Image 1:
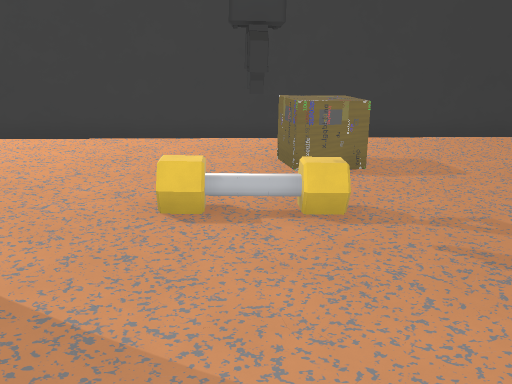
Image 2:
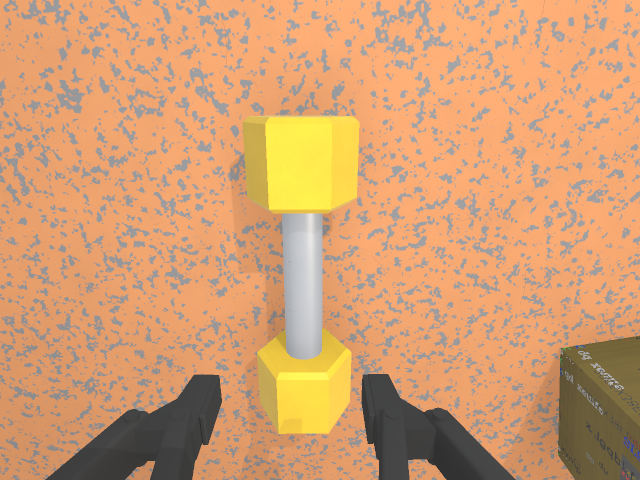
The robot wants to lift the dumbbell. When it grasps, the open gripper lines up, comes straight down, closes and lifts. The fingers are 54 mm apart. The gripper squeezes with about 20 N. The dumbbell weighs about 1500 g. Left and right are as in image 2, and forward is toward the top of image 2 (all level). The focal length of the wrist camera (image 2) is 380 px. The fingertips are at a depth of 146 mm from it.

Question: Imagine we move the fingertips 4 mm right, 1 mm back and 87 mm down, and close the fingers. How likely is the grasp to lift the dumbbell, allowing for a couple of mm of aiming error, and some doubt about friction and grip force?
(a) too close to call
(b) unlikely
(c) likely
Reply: b
